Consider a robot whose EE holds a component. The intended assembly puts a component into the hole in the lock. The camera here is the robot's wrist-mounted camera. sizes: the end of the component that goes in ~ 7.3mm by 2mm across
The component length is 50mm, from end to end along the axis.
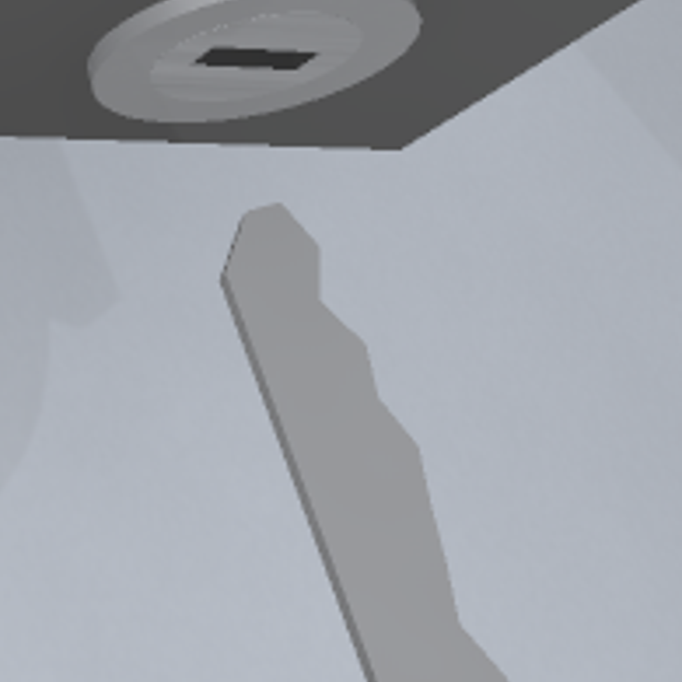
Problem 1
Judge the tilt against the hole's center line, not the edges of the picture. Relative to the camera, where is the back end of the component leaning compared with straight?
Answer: Away from the camera
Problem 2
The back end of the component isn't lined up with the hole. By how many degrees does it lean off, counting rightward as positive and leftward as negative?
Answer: +6°
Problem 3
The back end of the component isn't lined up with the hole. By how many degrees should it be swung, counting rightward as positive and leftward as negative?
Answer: -6°
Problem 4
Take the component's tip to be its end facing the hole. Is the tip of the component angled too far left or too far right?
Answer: Too far left
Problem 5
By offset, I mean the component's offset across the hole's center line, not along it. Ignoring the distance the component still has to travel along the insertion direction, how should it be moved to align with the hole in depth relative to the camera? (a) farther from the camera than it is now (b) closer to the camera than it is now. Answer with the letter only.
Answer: b
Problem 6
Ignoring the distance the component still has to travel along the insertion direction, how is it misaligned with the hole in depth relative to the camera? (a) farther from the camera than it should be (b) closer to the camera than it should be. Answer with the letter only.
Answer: a
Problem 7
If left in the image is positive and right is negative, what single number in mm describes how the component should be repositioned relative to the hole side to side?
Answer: -2.2 mm
